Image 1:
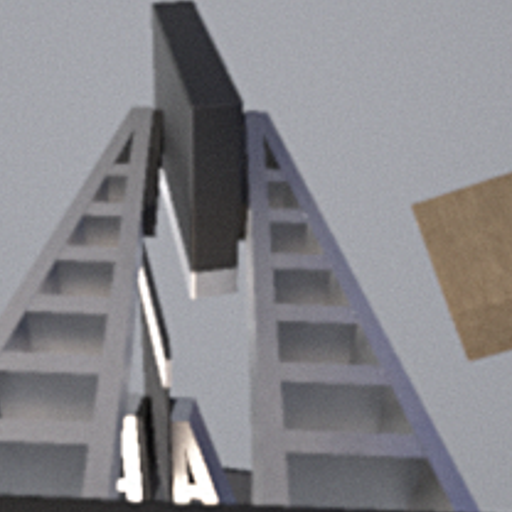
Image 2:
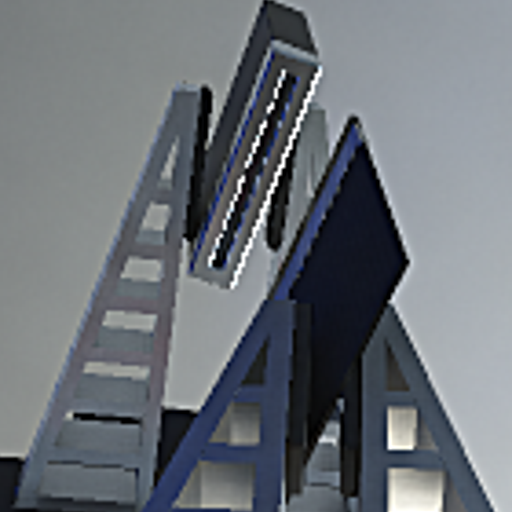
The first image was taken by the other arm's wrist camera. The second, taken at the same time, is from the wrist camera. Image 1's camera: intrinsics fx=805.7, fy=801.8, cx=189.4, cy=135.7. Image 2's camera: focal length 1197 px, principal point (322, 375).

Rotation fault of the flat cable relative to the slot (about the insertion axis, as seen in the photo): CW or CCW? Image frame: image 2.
CW
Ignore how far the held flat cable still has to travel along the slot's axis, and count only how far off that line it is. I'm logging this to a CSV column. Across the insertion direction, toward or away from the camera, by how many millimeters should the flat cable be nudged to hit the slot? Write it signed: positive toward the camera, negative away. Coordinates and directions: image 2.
2.3
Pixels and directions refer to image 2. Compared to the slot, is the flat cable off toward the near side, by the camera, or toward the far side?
Toward the far side, 2.3 mm.
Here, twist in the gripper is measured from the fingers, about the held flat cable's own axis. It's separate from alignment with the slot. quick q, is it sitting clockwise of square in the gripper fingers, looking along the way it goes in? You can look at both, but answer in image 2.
yes
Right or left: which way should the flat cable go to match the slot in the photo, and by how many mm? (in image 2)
Left, 6.5 mm
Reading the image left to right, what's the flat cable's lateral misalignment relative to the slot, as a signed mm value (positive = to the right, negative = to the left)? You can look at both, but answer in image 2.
+6.5 mm
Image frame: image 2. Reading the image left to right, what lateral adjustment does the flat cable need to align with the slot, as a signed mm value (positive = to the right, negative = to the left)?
-6.5 mm
